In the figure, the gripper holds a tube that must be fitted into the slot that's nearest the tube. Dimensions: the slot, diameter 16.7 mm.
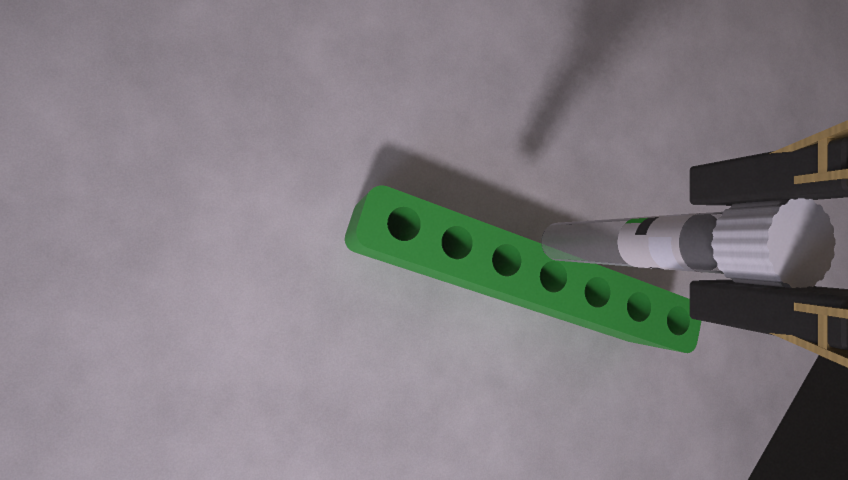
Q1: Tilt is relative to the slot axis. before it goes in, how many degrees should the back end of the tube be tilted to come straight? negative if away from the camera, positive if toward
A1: -2°
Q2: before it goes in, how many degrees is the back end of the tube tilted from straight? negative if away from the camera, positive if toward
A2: +2°
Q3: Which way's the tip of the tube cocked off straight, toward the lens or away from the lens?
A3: Away
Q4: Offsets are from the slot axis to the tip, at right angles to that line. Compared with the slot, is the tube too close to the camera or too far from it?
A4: Too far
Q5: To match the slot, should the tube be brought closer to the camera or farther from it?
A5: Closer
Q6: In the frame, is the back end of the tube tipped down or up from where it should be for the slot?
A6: down
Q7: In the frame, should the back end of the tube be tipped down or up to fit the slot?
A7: up
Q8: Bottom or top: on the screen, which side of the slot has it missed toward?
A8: top
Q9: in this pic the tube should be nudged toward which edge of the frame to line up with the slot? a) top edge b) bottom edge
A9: b
